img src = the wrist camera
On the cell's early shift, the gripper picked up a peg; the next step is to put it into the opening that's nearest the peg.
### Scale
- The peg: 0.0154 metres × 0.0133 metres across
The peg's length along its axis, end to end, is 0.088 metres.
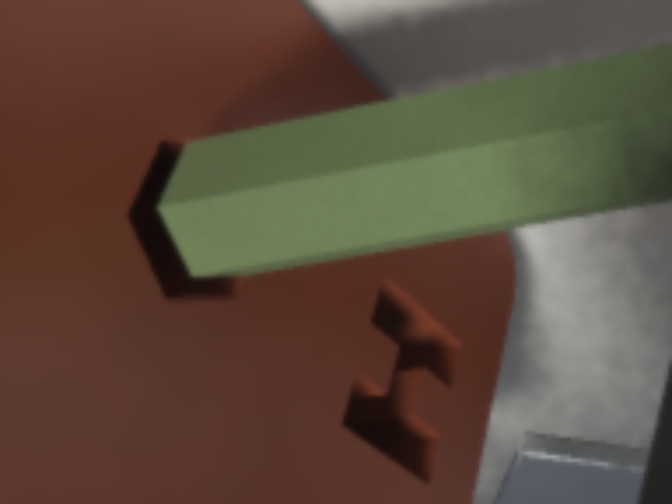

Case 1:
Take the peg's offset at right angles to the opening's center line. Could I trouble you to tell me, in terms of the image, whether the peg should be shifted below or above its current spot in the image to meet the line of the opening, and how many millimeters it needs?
Below, 0.6 mm

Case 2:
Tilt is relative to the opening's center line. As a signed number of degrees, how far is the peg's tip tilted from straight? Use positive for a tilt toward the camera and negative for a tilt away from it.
-2°

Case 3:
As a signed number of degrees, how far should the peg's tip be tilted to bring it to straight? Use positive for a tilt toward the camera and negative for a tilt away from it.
+2°
